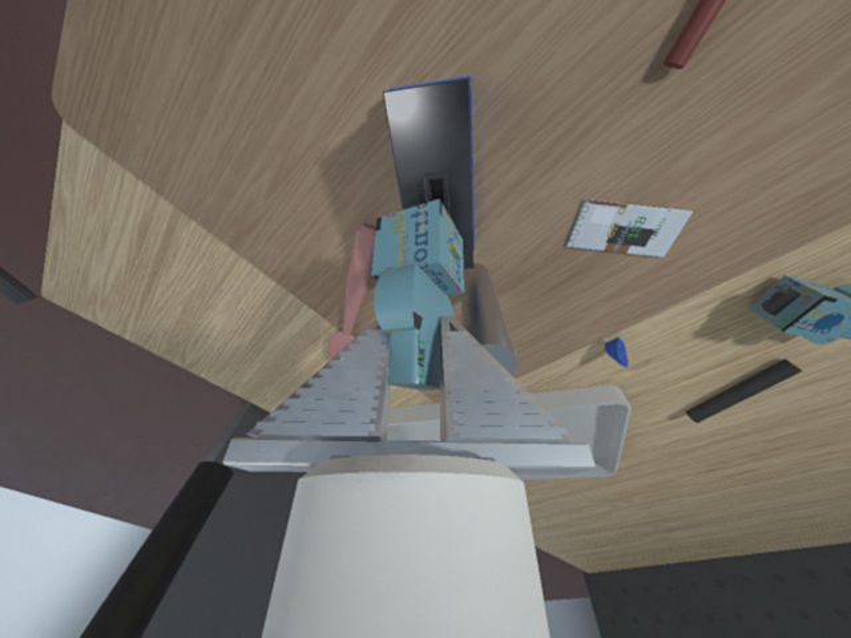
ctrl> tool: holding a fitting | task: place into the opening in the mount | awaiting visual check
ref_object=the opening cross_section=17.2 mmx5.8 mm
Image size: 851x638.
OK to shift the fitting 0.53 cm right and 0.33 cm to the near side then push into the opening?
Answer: No. Swing the fitting's tail end 9° left and 33° to the near side, pivoting on its tip. Twist it 16° clockwise, as seen from its tail end. Then make that move, and push it straight in.

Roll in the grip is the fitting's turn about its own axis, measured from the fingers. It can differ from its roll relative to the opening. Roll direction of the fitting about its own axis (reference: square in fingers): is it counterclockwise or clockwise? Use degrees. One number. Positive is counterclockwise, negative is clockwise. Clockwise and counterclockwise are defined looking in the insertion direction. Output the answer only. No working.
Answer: 27

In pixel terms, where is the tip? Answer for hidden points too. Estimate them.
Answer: (422, 213)

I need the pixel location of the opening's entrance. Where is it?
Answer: (437, 200)

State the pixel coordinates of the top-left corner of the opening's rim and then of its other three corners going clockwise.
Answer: (429, 180), (442, 179), (445, 218), (433, 219)

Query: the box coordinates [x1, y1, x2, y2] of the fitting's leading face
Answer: [411, 203, 432, 223]

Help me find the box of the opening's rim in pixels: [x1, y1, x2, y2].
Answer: [429, 179, 445, 219]

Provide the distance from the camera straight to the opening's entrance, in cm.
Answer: 13.8 cm

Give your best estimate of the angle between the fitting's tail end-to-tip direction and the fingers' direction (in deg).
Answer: 16

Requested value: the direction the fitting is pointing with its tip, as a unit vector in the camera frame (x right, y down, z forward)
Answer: [0.02, -0.94, 0.34]

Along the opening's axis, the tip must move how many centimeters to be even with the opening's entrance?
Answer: Unclear from nearly end-on: probably 1.10 to 2.60 cm. A look from the side would settle it.

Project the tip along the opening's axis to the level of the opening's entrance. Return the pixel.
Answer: (424, 204)

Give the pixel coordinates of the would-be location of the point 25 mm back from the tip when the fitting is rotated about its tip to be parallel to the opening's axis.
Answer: (416, 235)
